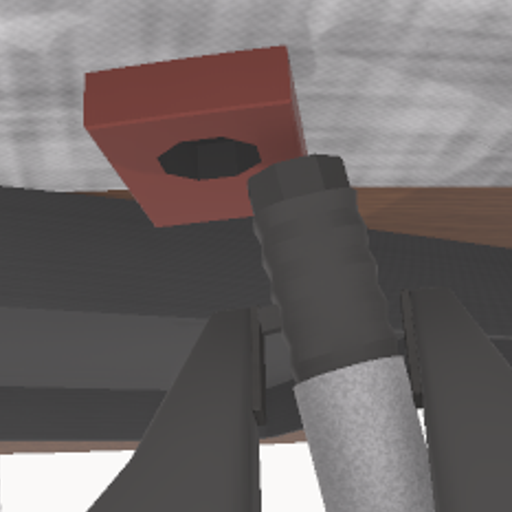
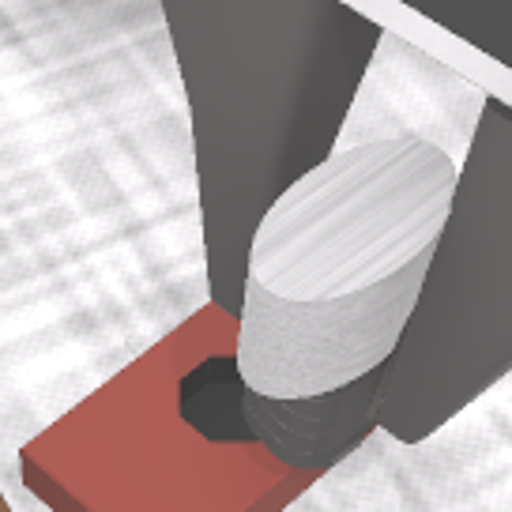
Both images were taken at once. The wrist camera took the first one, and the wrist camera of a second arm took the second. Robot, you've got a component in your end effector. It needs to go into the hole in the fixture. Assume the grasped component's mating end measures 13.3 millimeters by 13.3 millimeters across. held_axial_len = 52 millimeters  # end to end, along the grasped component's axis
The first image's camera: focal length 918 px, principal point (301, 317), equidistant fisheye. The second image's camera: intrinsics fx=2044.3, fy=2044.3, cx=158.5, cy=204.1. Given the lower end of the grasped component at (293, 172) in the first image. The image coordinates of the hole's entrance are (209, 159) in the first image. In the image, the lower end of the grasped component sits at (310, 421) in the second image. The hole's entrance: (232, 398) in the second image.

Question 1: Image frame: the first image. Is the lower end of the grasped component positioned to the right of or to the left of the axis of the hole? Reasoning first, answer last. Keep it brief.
Tip at (293, 172), hole at (209, 159)
Gap along the axis ≈ 4.3 mm
Pushed straight in, it lands at (290, 143)
Its miss has a component of 82.1 px right
Scale that way ≈ 7.14 px/mm
Offset = 82.1 / 7.14 = 11.5 mm
Final answer: right
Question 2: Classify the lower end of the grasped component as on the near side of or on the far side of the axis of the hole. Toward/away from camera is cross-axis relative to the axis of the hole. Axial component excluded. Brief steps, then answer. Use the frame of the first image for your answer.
The first image: tip at (293, 172), hole at (209, 159)
The second image: tip at (310, 421), hole at (232, 398)
Let g be the gap along the axis, d the offset away from the first image's camera, and s the offset to the right in the first image
s ≈ 11.5 mm
In the first image it looks 2.4 mm out along the axis: 0.91 g + 0.4 d - 0.02 s = 2.4
In the second image it looks -2.6 mm out along the axis: 0.59 g - 0.53 d - 0.6 s = -2.6
Solving: g = 4.3 mm, d = -3.3 mm
Final answer: near side
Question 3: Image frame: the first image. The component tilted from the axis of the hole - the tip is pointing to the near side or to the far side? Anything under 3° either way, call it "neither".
near side
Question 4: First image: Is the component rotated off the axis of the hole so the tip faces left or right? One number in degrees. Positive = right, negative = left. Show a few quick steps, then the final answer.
Tip at (293, 172)
30 mm back along its center line: (350, 386)
If it were straight, that would be at (312, 390)
The difference has a component of 39.9 px right
At about 7.67 px/mm, that's 39.9 / 7.67 = 5.2 mm
Its tail end leans asin(5.2 / 30) = 10° that way, so its tip points left
Final answer: -10
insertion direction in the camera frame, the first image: [-0.08, -0.97, 0.24]
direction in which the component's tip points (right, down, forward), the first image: [-0.25, -0.96, 0.13]
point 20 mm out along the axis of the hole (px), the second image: (236, 303)
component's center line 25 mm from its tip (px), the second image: (330, 333)
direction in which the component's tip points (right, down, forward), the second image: [-0.03, 0.51, 0.86]
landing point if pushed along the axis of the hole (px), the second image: (309, 441)
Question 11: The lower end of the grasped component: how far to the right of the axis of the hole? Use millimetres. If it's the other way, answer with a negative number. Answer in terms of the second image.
10.3
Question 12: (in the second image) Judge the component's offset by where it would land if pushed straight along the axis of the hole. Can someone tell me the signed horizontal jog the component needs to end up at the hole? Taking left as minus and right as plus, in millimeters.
-10.3 mm
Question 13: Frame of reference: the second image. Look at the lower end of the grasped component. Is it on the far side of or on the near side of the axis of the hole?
near side
